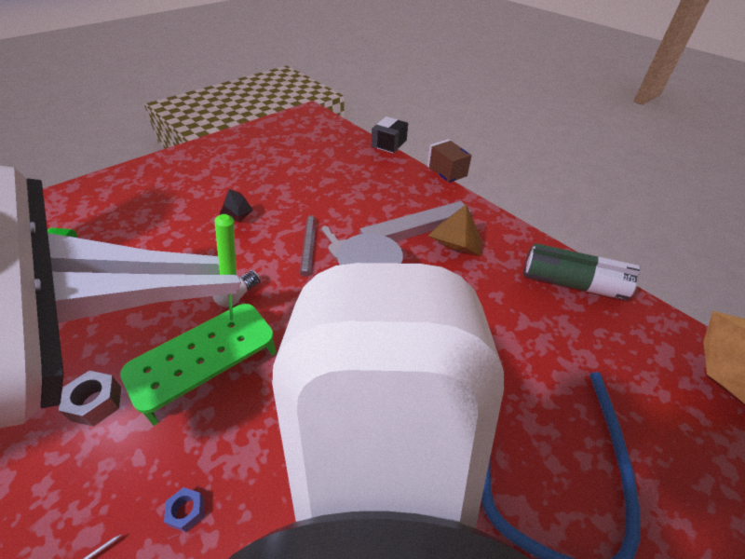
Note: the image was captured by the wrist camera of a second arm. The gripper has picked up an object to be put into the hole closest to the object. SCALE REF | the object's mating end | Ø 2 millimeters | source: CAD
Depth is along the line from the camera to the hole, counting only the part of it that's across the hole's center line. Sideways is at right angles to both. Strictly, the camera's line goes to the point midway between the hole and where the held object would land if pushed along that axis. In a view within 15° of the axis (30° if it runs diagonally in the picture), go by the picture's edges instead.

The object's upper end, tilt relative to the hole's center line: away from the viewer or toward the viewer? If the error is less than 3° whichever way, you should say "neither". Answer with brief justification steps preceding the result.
Leading end at [231, 321]
50 mm back along its center line: [227, 265]
If it were straight, that would be at [210, 263]
The difference has a component of 5.7 px toward the viewer
At about 1.26 px/mm, that's 5.7 / 1.26 = 4.5 mm
Its upper end leans asin(4.5 / 50) = 5° that way, so its leading end points away from the viewer
Final answer: toward
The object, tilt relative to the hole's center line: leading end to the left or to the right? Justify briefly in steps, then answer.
Leading end at [231, 321]
50 mm back along its center line: [227, 265]
If it were straight, that would be at [210, 263]
The difference has a component of 15.0 px to the right
At about 1.98 px/mm, that's 15.0 / 1.98 = 7.6 mm
Its upper end leans asin(7.6 / 50) = 9° that way, so its leading end points to the left
Final answer: left
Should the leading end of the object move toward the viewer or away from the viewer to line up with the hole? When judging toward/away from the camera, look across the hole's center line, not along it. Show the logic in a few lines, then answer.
Leading end at [231, 321], hole at [231, 324]
Gap along the axis ≈ 5.5 mm
Pushed straight in, it lands at [233, 326]
Its miss has a component of 2.9 px toward the viewer
Scale that way ≈ 1.21 px/mm
Offset = 2.9 / 1.21 = 2.4 mm
Final answer: away
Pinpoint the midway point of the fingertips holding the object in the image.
[234, 275]
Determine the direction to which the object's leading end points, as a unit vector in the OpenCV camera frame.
[-0.20, 0.67, 0.72]
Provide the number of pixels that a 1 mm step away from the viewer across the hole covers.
1.2
